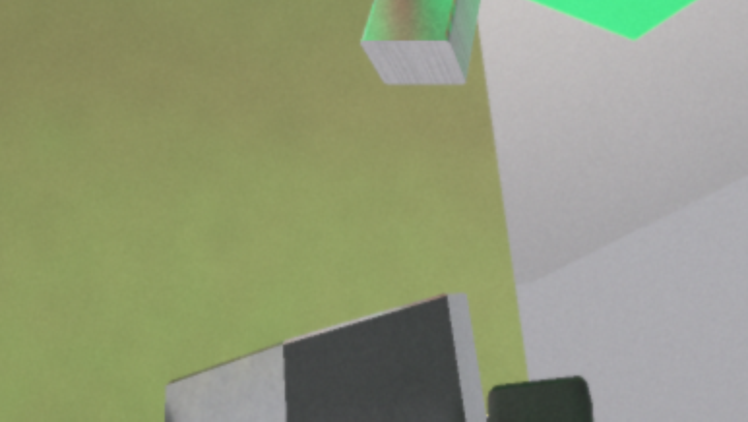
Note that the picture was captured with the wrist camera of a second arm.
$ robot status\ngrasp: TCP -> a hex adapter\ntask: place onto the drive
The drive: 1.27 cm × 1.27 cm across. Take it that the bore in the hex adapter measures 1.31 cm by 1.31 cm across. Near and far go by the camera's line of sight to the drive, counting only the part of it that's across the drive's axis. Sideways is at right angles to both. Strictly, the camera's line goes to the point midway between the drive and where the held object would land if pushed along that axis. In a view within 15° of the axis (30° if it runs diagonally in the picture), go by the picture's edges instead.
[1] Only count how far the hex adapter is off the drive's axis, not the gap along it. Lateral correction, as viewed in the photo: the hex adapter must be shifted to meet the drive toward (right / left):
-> Right
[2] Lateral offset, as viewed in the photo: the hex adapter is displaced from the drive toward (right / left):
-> Left
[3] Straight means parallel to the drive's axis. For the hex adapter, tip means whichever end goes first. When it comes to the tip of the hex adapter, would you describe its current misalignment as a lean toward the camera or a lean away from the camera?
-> Toward
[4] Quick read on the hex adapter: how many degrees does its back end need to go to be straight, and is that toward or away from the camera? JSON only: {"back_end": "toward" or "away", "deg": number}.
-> {"back_end": "toward", "deg": 6}
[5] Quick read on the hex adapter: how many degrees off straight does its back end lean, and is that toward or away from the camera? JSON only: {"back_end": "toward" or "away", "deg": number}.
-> {"back_end": "away", "deg": 6}
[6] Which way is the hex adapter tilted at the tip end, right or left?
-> Left
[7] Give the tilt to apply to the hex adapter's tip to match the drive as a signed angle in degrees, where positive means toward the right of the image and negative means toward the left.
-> +20°
